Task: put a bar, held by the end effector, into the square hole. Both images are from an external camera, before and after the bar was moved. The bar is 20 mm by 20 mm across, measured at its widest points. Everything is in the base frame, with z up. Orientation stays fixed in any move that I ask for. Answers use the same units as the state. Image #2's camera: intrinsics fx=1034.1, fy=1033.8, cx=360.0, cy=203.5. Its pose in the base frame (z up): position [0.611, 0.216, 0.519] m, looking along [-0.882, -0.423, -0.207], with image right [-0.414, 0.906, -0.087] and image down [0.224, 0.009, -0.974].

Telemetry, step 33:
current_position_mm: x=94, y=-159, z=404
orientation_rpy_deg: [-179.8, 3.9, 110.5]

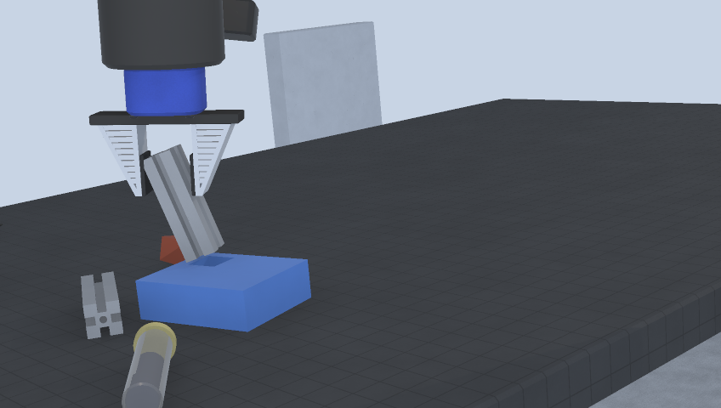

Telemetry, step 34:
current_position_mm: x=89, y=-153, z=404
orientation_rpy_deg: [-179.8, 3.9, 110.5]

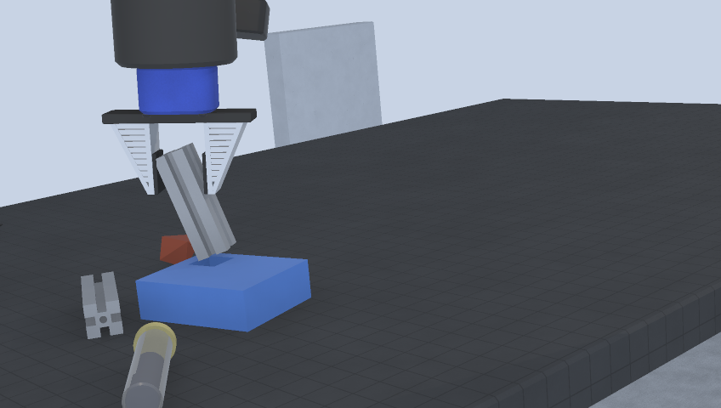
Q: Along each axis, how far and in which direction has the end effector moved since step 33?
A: x=-5, y=6, z=0

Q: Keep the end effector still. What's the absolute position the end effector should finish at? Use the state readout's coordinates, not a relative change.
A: x=89, y=-153, z=404
